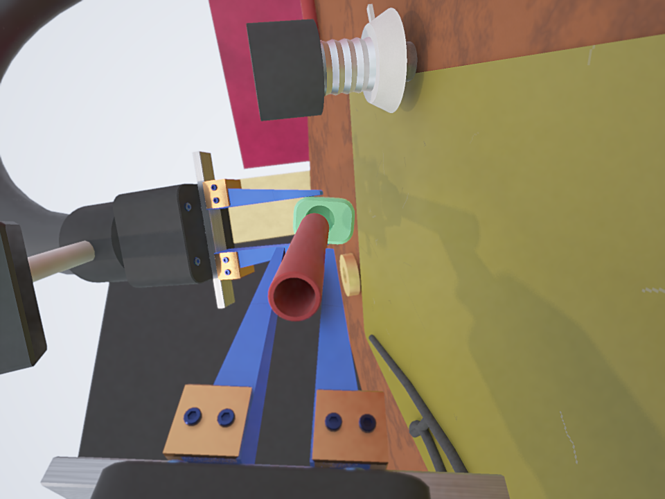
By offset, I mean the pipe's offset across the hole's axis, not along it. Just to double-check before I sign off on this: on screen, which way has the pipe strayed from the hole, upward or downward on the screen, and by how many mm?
Downward, 2 mm

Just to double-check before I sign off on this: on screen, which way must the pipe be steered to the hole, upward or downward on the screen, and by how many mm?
Upward, 2 mm

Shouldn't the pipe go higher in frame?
Yes

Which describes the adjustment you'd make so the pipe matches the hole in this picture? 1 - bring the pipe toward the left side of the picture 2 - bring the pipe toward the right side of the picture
2

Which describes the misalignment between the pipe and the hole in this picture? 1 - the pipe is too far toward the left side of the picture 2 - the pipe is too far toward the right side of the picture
1

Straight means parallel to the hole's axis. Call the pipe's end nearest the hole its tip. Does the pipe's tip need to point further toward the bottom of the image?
Yes

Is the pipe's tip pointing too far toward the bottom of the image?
No
